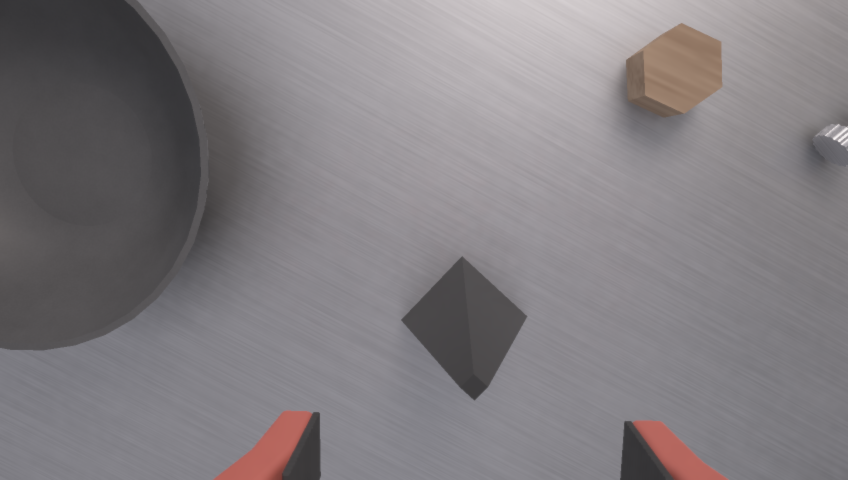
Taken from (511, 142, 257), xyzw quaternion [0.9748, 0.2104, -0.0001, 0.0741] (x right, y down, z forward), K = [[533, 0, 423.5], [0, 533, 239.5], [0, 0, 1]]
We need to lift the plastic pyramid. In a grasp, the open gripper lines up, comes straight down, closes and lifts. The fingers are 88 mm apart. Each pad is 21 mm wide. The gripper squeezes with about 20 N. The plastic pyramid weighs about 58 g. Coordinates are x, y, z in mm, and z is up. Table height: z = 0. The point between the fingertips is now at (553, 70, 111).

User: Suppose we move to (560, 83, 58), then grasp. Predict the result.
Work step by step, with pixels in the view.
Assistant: Open fingertips: (380, 351) and (607, 357)
Their height above the table: 58 mm
Way in: clear.
The fingers overlap it by 25 mm from their tips.
Width at the pads: 25 mm
Once gripped, the pads press on it about 20° from head-on.
Weight: about 58 g
Center of mass: (466, 333), 1 mm horizontally from the middle of where it's gripped
The pads can hold that.
Answer: It's held firmly, and lifts cleanly.
